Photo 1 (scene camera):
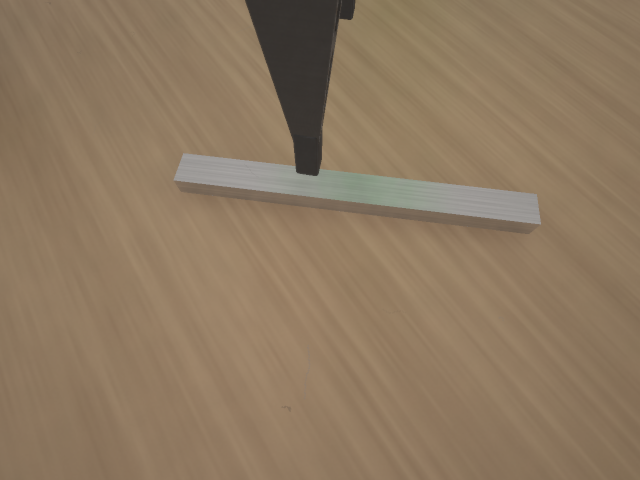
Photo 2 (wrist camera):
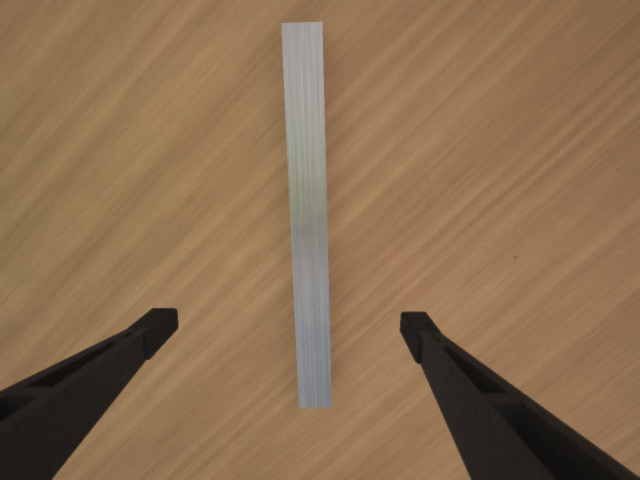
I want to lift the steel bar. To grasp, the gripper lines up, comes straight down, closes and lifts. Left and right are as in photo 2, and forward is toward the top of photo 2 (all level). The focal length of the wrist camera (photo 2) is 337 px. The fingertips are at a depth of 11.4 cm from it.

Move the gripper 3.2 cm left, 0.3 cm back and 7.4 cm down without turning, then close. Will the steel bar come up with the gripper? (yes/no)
no

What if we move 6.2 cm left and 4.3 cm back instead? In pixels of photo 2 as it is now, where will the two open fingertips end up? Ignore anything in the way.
[17, 428] and [223, 431]

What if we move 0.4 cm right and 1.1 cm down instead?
[200, 305] and [402, 308]

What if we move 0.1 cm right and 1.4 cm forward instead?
[179, 279] and [405, 282]

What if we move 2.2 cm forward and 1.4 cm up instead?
[151, 265] and [414, 269]
